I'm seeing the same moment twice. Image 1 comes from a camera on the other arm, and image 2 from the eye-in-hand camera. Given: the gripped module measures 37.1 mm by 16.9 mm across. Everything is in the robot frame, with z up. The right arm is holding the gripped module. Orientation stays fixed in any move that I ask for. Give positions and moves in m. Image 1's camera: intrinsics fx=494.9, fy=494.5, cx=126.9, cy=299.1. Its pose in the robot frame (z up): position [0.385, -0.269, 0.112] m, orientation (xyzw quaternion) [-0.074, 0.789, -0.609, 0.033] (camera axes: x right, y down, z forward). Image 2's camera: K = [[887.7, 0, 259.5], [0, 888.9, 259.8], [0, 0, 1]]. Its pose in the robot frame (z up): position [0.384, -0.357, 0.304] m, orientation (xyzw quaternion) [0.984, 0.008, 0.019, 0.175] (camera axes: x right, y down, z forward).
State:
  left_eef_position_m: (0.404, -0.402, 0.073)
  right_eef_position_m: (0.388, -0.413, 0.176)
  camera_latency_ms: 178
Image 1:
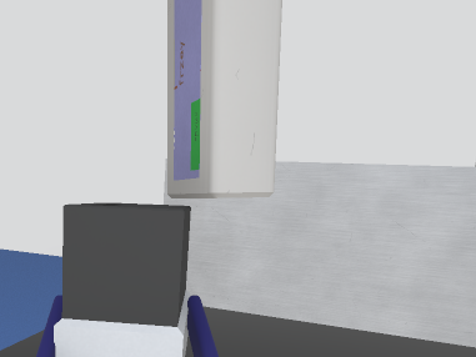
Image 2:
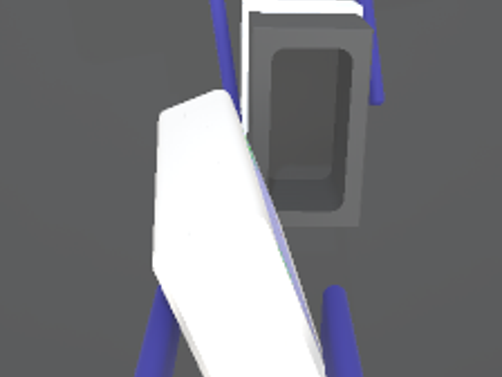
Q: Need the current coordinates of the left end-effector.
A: (0.404, -0.402, 0.073)

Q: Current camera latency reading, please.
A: 178 ms

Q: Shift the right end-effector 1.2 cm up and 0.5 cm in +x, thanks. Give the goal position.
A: (0.393, -0.413, 0.188)
